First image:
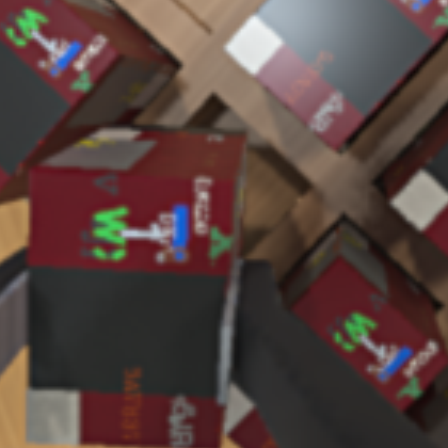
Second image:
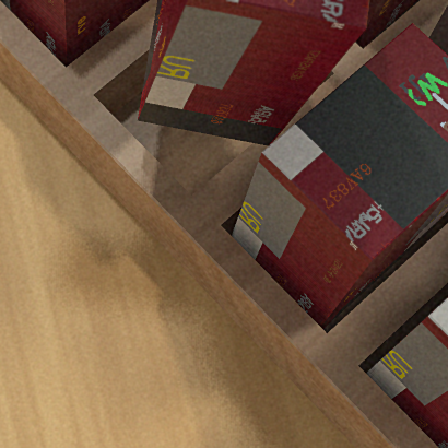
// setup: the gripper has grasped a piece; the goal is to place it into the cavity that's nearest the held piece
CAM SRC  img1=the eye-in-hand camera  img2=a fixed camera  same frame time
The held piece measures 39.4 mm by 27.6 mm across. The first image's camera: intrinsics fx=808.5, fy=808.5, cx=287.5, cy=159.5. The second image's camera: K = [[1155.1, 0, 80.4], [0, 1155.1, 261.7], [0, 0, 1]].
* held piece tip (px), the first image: [178, 218]
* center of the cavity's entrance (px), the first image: [201, 206]
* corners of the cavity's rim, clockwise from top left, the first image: [213, 91], [314, 184], [189, 319], [91, 227]
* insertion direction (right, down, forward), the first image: [0.09, -0.06, 0.99]
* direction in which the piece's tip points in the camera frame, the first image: [-0.02, -0.15, 0.99]
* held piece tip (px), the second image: [217, 45]
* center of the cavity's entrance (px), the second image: [213, 84]
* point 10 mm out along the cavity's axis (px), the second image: [218, 63]
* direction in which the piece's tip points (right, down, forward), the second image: [-0.09, 0.20, 0.97]
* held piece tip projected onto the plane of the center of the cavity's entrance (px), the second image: [208, 85]
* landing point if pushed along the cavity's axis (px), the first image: [196, 207]

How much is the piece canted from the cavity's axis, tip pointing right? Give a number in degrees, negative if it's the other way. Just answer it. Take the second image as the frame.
-7

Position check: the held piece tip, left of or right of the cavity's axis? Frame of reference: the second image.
left

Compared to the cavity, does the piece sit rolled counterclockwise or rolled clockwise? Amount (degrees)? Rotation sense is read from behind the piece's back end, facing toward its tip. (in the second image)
39° counterclockwise

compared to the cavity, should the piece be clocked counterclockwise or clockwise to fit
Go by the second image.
clockwise

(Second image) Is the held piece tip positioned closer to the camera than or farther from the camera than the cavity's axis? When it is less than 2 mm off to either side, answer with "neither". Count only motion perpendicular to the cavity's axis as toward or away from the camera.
neither

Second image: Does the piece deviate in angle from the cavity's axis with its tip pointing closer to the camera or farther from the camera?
farther

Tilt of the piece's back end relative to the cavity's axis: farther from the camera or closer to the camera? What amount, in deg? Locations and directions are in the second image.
4° closer

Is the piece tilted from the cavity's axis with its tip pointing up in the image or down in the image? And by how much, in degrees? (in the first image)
5° up

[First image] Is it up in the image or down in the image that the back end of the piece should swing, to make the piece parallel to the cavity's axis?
up
